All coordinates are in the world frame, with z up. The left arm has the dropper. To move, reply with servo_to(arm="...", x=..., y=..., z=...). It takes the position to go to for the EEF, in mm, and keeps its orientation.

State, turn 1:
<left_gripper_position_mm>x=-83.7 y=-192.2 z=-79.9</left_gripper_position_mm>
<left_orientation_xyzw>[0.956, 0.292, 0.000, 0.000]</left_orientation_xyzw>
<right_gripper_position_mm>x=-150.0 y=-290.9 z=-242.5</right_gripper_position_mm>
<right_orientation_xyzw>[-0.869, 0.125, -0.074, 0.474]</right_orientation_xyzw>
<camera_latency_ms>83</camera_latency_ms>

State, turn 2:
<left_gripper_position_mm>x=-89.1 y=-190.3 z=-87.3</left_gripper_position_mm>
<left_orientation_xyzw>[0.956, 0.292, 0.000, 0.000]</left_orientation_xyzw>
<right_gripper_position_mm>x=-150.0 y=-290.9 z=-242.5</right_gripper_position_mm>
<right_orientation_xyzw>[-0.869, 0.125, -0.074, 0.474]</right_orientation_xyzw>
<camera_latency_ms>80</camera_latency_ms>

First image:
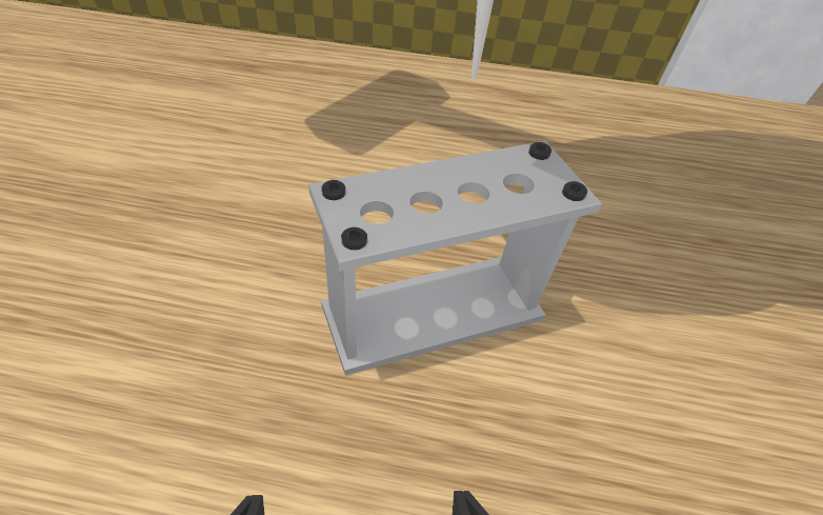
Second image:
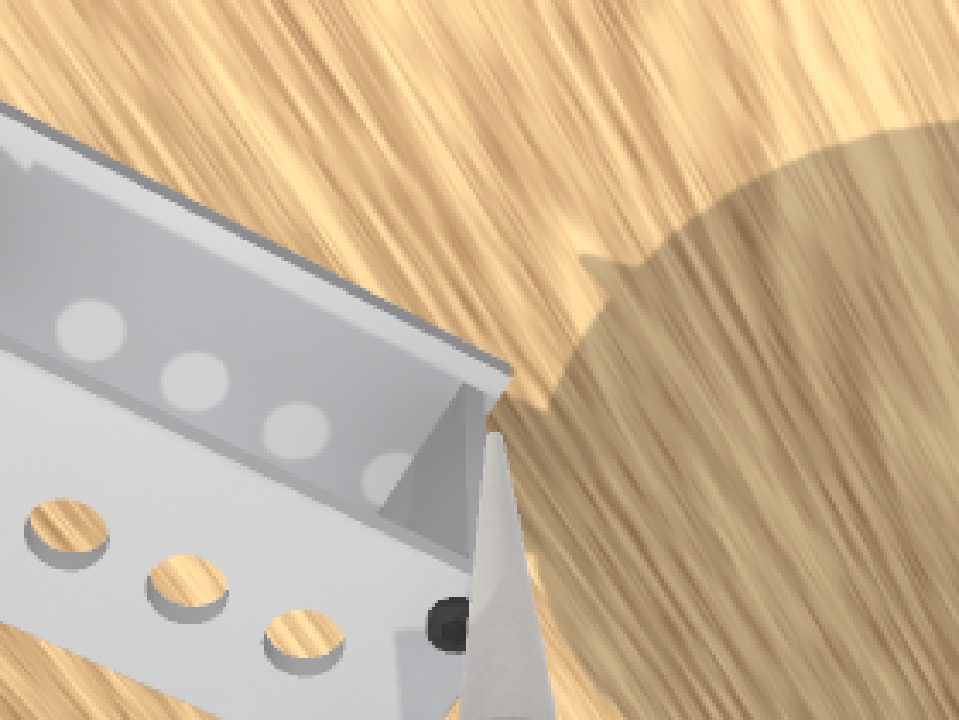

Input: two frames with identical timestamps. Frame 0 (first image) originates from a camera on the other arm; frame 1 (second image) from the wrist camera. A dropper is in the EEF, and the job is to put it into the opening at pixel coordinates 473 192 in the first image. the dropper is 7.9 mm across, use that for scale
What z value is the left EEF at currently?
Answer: -87.3
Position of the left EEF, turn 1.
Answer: x=-83.7 y=-192.2 z=-79.9
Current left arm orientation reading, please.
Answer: [0.956, 0.292, 0.000, 0.000]
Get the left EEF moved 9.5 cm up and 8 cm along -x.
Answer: servo_to(arm="left", x=-169.1, y=-190.3, z=7.7)
